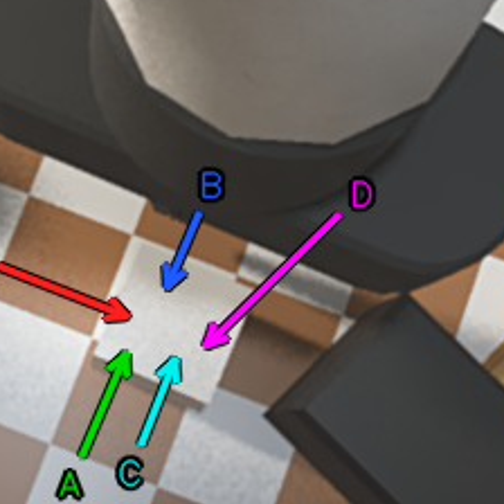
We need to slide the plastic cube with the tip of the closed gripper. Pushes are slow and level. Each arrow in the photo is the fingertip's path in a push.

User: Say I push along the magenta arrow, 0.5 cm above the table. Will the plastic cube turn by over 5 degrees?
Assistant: Yes.
